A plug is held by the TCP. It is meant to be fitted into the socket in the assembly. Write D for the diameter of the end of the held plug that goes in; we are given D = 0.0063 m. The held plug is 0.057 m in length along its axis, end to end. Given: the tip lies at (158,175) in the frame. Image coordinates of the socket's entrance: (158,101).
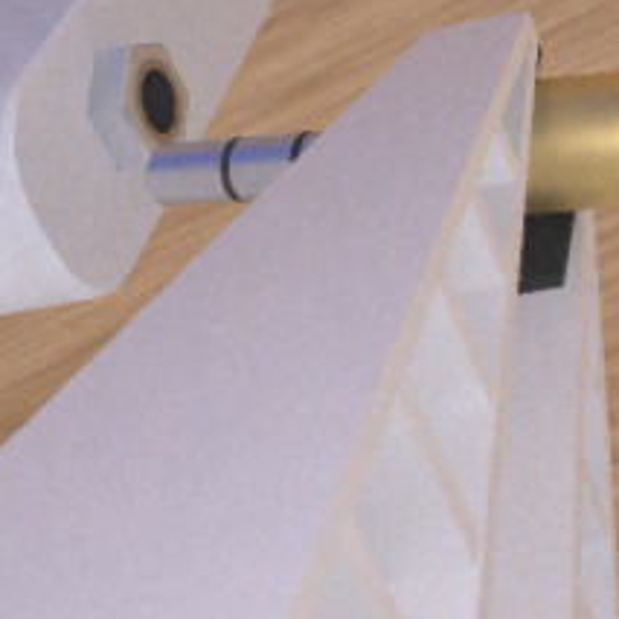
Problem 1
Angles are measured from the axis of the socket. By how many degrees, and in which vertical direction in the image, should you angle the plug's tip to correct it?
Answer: 5° down
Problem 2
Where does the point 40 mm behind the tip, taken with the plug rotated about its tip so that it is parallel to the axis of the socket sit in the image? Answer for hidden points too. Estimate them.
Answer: (542,102)
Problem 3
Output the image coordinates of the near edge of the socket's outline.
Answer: (141,103)
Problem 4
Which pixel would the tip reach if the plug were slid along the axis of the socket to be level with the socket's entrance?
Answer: (118,183)
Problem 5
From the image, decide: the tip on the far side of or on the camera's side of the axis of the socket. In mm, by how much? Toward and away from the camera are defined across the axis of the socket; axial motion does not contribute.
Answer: camera's side, 11 mm
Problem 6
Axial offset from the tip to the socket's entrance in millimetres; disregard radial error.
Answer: 4 mm
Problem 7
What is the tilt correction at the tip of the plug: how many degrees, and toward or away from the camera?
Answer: 7° toward the camera
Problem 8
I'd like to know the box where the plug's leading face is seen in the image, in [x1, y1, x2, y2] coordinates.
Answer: [144, 153, 172, 198]
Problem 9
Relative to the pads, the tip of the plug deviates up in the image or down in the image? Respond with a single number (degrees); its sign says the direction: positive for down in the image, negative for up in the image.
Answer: -1
